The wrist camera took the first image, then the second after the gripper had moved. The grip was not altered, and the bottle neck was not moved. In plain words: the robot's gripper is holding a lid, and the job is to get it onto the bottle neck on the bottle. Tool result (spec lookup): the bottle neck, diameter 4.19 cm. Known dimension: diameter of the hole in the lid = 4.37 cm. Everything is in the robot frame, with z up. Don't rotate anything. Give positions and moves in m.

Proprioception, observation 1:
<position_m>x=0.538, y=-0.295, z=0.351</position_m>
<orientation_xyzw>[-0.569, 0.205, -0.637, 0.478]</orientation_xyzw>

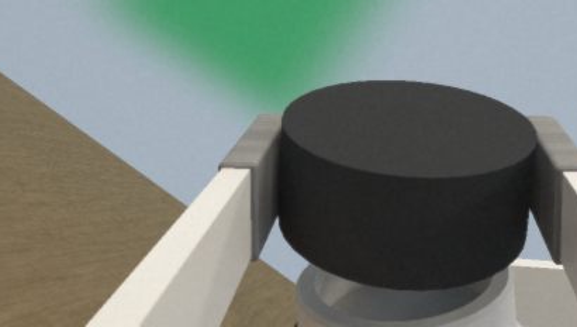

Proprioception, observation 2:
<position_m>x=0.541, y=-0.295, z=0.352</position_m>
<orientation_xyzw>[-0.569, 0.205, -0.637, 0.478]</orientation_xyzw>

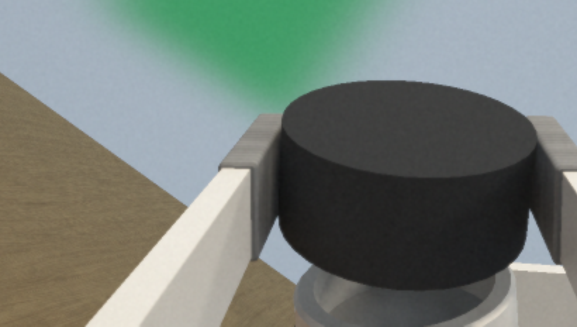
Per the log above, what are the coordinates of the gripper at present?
x=0.541, y=-0.295, z=0.352
